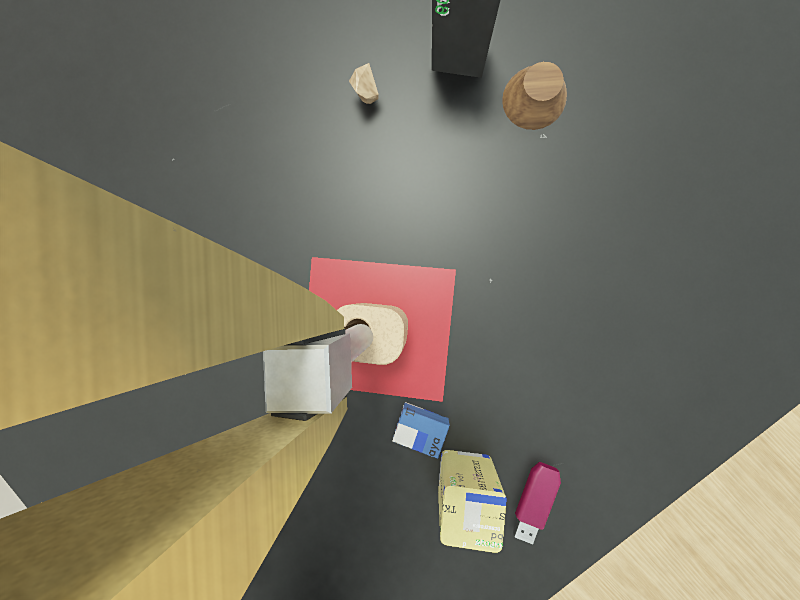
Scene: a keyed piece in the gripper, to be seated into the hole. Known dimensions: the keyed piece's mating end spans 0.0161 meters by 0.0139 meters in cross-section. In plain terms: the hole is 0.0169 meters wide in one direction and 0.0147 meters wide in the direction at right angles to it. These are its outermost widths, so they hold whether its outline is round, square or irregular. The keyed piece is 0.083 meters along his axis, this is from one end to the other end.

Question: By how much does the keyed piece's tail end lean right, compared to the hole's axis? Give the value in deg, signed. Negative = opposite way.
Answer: 0
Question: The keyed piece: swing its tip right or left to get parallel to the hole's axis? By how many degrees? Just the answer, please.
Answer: 0°
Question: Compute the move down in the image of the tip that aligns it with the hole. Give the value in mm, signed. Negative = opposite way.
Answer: -2
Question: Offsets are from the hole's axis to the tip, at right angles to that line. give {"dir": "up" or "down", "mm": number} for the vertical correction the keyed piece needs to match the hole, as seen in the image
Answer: {"dir": "up", "mm": 2}
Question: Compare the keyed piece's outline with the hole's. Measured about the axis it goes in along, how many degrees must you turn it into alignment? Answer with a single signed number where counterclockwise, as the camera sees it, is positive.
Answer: -7 degrees
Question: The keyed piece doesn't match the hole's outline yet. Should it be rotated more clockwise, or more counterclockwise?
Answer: It should be rotated more clockwise.
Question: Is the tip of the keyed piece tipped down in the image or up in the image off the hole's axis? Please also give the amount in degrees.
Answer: up, 1°
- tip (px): x=360, y=336
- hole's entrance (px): x=357, y=331
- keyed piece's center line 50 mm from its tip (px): x=332, y=355
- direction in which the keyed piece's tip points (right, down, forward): [0.10, -0.03, 0.99]
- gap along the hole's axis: 3 mm
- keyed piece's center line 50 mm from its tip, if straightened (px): x=332, y=354
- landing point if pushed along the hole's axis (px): x=361, y=336
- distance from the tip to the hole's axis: 4 mm
